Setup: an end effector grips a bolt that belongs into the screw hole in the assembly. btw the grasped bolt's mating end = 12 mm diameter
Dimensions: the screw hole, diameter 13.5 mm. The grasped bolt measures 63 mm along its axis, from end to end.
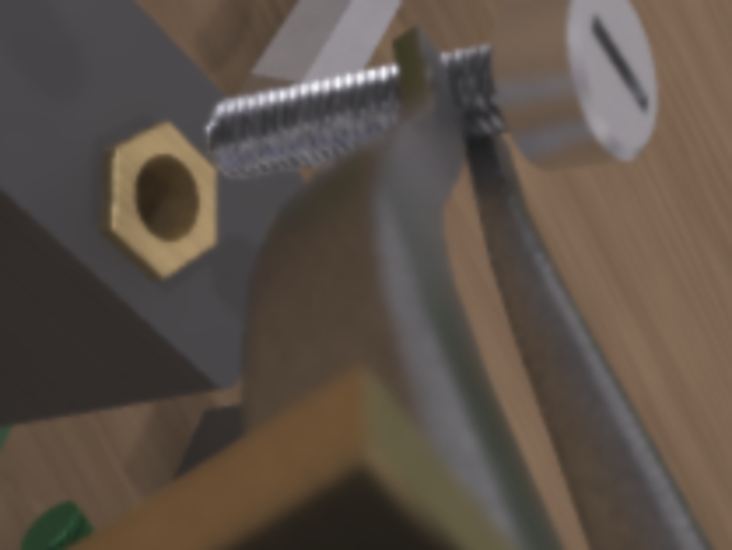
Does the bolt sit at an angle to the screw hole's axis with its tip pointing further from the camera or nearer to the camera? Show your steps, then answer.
If it were straight, the bolt would be seen about 47° from end-on
It's seen about 50° from end-on
Its back end leans 50 - 47 = 3° further from the camera, so its tip points nearer to the camera
=> nearer

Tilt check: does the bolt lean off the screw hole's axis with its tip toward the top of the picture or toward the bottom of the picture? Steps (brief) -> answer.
Tip at (232, 139)
50 mm back along its center line: (527, 82)
If it were straight, that would be at (511, 53)
The difference has a component of 32.1 px toward the bottom of the picture
At about 7.95 px/mm, that's 32.1 / 7.95 = 4.0 mm
Its back end leans asin(4.0 / 50) = 5° that way, so its tip points toward the top of the picture
=> up

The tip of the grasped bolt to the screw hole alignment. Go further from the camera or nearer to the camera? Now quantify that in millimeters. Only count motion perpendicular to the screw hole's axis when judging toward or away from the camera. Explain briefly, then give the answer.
Tip at (232, 139), screw hole at (167, 197)
Gap along the axis ≈ 18.7 mm
Pushed straight in, it lands at (145, 165)
Its miss has a component of 14.5 px nearer to the camera
Scale that way ≈ 4.82 px/mm
Offset = 14.5 / 4.82 = 3.0 mm
=> 3.0 mm further
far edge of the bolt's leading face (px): (256, 132)
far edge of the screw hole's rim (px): (197, 188)
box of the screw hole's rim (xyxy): [134, 153, 199, 241]
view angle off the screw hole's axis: 44°
